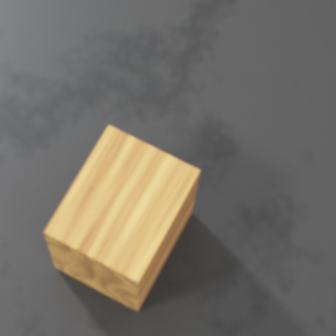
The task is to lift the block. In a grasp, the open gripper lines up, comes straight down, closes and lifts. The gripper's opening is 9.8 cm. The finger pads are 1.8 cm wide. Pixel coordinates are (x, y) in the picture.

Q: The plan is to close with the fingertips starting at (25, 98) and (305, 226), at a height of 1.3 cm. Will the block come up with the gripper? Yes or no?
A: Yes
